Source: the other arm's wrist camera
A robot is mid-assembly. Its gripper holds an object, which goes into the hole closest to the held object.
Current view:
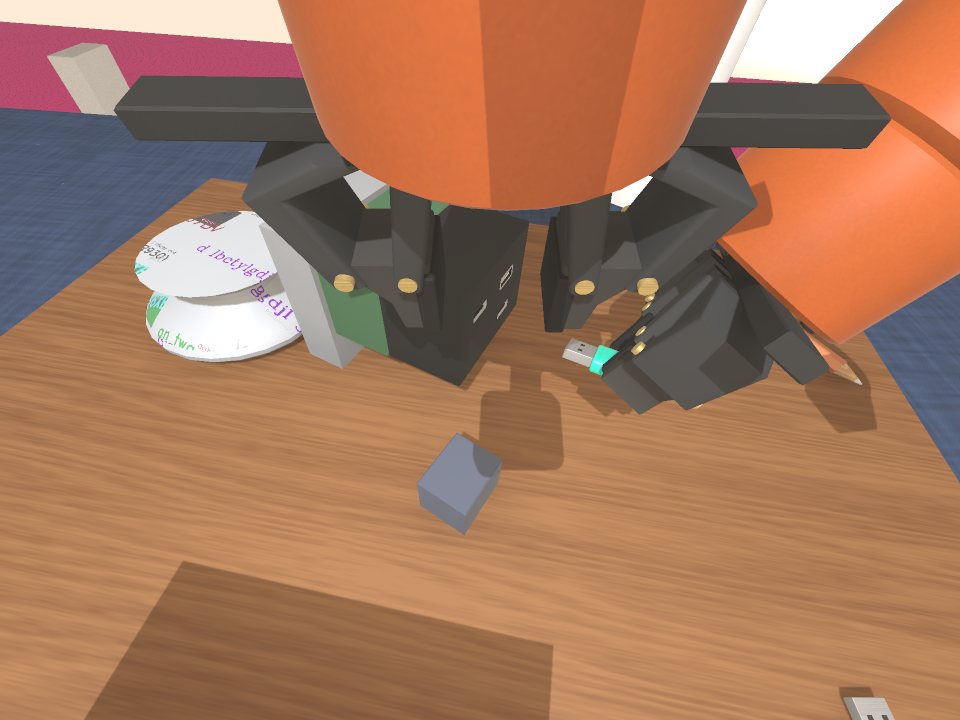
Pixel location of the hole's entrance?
[480, 311]
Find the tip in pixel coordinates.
[566, 347]
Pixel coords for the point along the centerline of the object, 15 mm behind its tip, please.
[601, 359]
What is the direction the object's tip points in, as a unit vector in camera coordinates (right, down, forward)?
[-0.89, -0.36, 0.27]
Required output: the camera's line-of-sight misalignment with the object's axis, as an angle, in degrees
85°
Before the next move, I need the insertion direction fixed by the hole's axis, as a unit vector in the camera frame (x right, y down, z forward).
[-0.89, -0.38, 0.25]
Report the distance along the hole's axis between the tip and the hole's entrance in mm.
40 mm
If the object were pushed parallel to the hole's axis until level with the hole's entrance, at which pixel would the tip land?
[482, 314]
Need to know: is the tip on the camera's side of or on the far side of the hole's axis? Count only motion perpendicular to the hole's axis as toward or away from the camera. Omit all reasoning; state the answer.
Far side
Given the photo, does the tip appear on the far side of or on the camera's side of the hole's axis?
Far side
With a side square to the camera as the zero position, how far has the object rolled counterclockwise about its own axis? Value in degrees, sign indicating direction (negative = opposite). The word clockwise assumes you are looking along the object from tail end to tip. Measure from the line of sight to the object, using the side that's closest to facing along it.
26
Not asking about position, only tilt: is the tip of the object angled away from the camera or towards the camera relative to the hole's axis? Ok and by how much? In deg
Away, 1°
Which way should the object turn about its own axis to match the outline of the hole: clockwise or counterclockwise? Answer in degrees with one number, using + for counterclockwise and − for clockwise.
20
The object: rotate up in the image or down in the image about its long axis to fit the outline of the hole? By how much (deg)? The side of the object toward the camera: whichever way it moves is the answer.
Down, 20°
